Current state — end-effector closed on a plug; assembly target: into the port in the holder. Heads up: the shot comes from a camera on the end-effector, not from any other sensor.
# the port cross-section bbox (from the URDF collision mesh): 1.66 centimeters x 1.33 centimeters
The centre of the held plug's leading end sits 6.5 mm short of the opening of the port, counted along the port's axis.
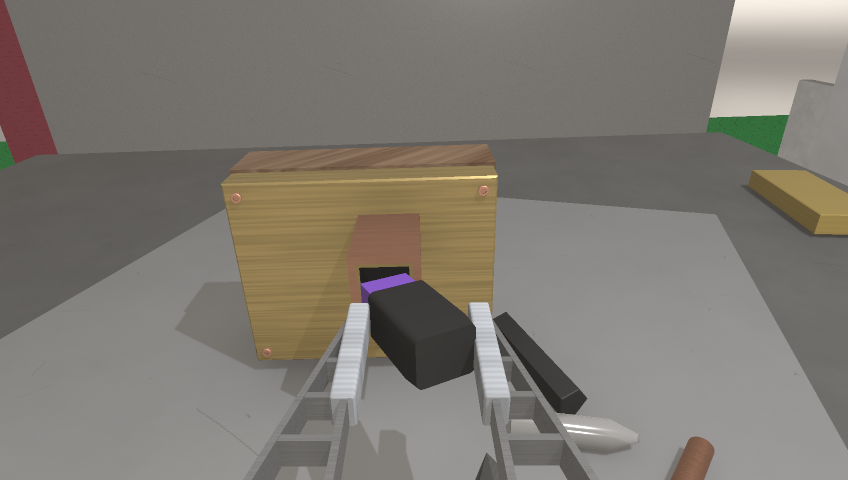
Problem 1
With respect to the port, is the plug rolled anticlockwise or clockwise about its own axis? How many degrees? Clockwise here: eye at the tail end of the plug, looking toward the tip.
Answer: 1 degree clockwise
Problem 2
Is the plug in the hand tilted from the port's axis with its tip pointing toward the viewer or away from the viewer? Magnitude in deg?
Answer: 9 degrees away
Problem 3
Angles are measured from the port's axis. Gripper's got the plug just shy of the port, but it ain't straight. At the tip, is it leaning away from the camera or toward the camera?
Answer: Away
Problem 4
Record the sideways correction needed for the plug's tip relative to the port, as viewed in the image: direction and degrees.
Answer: Right, 26°
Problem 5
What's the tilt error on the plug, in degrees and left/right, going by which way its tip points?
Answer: 26° left
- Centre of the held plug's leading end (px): (384,295)
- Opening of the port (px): (385,284)
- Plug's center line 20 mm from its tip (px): (411,322)
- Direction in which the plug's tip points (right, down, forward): [-0.45, -0.31, 0.84]
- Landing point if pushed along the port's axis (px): (385,285)
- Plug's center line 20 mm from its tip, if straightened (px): (380,331)
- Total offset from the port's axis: 0.3 mm
